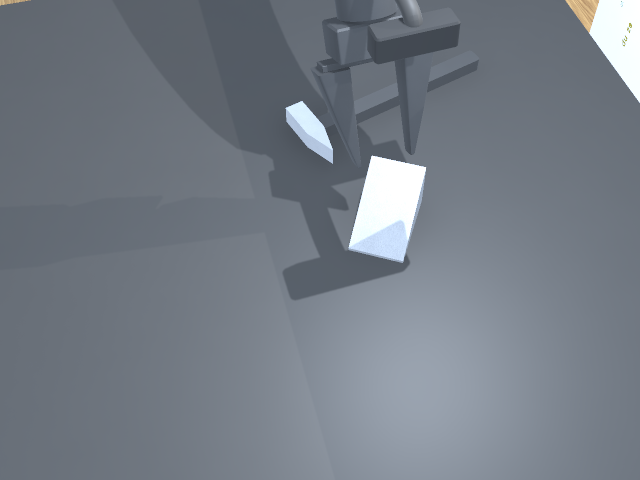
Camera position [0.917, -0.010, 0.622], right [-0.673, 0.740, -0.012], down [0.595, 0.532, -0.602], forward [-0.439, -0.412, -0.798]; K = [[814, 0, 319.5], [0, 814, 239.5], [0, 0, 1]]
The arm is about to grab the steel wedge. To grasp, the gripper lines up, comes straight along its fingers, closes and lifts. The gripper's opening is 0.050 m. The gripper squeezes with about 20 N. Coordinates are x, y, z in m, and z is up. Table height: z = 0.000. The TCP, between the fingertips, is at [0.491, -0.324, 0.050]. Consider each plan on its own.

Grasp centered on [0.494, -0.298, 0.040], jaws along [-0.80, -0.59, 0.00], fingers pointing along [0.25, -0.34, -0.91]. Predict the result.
It slips out of the fingers as they lift.

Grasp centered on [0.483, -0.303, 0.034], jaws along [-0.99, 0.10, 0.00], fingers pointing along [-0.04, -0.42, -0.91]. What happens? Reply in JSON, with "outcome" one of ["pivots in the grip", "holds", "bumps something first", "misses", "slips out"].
{"outcome": "bumps something first"}

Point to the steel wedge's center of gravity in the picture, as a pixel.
[389, 204]
